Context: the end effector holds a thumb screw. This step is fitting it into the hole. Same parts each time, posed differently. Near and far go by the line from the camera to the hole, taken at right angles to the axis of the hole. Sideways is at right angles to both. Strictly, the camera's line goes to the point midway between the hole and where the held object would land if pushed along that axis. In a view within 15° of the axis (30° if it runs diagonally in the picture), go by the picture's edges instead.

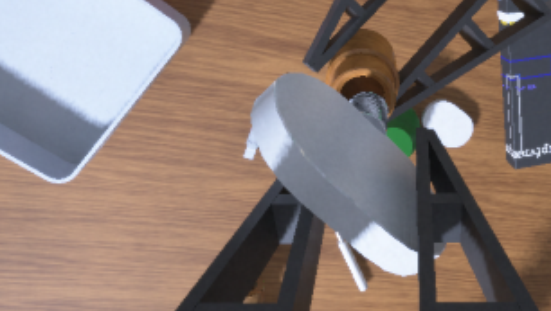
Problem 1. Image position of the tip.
[367, 110]
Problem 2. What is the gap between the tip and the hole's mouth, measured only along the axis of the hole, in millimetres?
0.8 mm

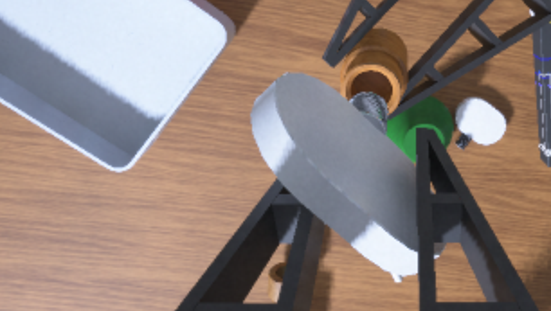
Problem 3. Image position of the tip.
[367, 110]
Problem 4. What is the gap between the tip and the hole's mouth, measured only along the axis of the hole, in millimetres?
11.9 mm

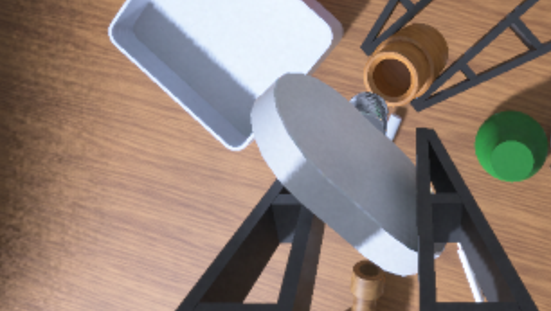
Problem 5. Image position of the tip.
[367, 110]
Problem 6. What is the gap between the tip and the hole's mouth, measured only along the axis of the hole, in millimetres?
17.8 mm

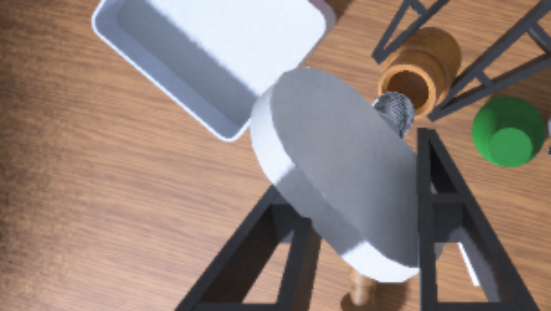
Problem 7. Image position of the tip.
[395, 110]
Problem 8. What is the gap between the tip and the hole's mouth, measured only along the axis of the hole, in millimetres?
10.8 mm

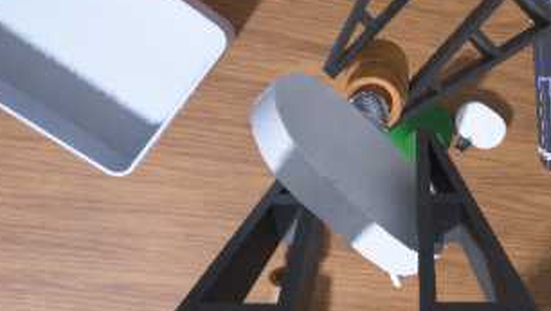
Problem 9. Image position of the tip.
[367, 110]
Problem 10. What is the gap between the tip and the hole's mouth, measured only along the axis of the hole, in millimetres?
10.8 mm

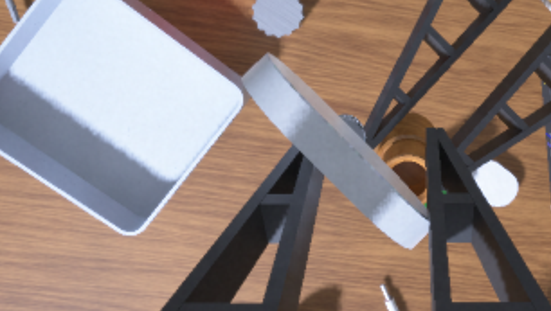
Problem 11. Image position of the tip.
[343, 134]
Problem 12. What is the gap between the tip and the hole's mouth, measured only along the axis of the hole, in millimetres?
11.4 mm

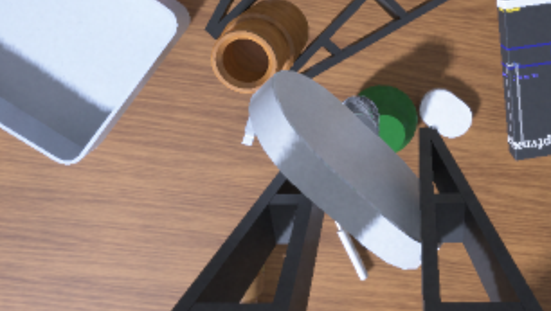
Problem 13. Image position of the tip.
[357, 114]
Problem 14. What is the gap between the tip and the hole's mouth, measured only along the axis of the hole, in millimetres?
2.6 mm

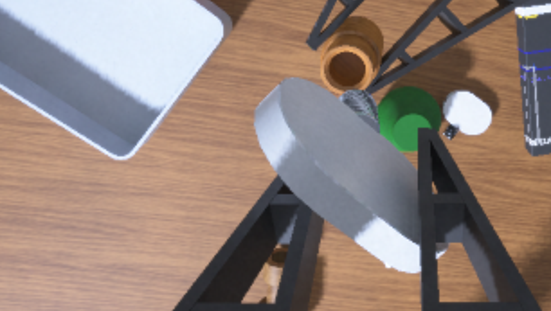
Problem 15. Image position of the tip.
[355, 107]
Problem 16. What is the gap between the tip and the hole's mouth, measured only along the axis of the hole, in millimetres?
30.3 mm
